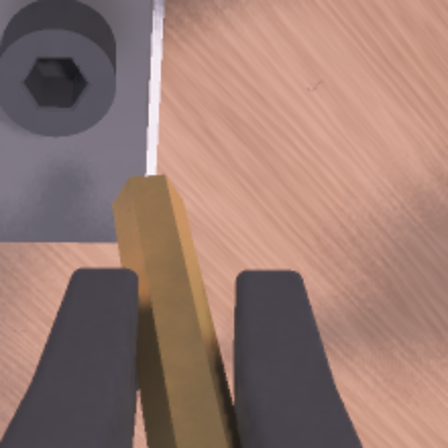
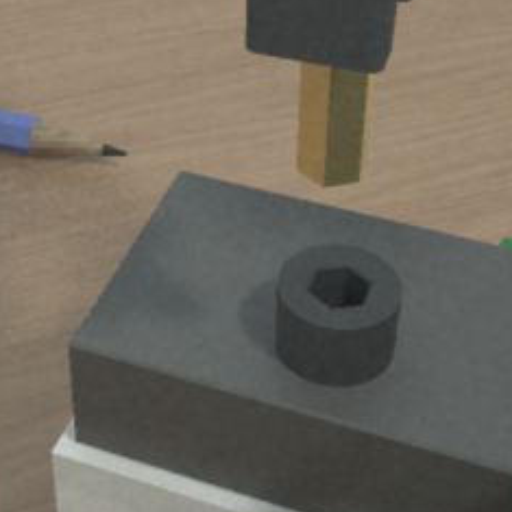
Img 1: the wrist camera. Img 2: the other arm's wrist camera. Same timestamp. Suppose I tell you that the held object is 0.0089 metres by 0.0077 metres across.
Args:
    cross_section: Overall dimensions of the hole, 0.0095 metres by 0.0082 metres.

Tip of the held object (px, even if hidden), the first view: [147, 199]
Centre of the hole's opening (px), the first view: [55, 84]
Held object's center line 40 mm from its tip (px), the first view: [192, 431]
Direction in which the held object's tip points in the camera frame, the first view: [-0.16, -0.47, 0.87]
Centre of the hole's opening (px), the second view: [339, 285]
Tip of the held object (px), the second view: [331, 167]
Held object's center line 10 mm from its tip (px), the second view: [335, 103]
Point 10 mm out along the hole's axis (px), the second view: [345, 232]
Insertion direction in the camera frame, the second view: [0.00, 0.81, 0.58]
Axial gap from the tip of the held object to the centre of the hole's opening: 31 mm
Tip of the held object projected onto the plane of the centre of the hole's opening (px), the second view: [315, 345]
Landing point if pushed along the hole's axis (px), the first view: [142, 86]
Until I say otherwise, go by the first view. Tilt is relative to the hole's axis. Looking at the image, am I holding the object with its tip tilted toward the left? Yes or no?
Yes
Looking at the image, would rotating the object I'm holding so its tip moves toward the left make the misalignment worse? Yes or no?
Yes
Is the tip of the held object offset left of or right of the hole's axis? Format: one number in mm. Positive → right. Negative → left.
13
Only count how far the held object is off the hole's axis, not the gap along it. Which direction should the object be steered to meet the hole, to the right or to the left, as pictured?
It should be steered to the left.
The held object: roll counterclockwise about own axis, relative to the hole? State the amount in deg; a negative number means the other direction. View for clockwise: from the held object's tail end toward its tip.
3
